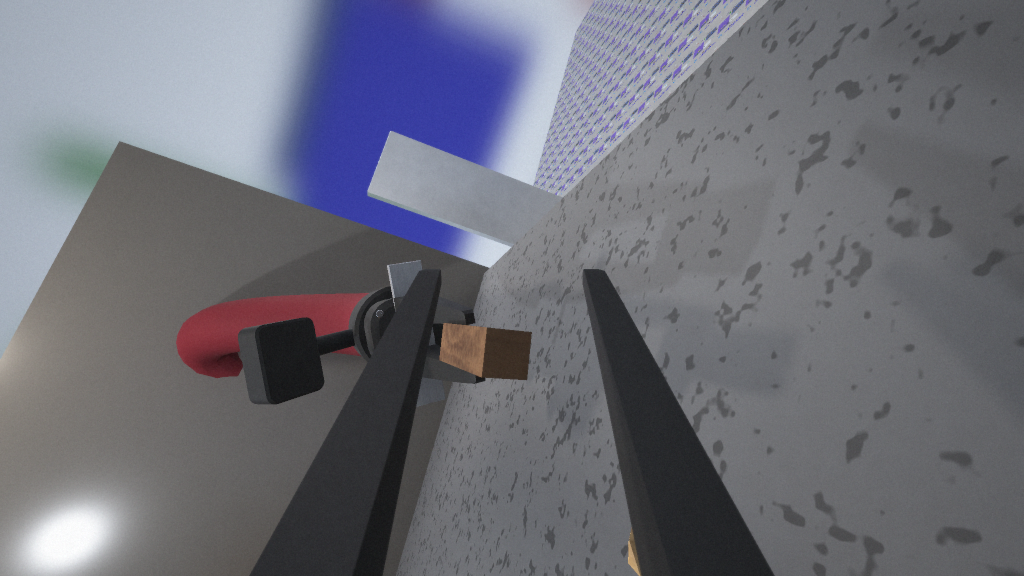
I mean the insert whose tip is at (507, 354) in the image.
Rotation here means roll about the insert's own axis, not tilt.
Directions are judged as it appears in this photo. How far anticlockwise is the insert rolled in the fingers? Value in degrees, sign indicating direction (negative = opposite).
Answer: -17
